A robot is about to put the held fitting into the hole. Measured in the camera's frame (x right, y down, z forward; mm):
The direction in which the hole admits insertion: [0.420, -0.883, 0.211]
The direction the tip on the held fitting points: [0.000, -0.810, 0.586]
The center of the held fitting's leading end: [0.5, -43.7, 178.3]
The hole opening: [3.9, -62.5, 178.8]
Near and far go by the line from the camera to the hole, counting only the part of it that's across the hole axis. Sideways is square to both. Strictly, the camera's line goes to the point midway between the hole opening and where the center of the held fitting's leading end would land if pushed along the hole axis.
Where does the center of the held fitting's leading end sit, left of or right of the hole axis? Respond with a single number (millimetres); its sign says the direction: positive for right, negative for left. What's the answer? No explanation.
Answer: 5.3
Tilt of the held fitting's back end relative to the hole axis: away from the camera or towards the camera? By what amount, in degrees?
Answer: 28.7 degrees towards
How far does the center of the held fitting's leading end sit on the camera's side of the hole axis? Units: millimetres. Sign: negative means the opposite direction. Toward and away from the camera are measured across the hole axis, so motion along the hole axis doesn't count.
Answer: -2.8
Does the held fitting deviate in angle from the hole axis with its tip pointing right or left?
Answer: left
